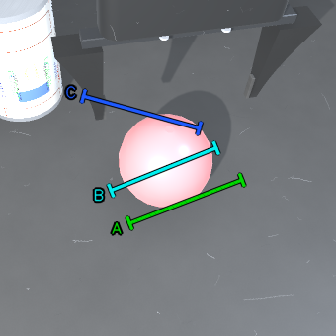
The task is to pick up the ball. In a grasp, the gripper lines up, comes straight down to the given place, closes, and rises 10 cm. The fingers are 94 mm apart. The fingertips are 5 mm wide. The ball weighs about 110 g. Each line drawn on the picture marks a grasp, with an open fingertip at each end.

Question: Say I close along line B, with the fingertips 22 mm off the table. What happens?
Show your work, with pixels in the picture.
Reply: Open fingertips: (111, 190) and (216, 148)
Way in: clear.
The fingers overlap it by 48 mm from their tips.
Width at the pads: 70 mm
Once gripped, the pads press on it head-on.
Weight: about 110 g
Center of mass: (165, 160), 1 mm horizontally from the middle of where it's gripped
The pads can hold that.
Answer: It's held firmly, and lifts cleanly.
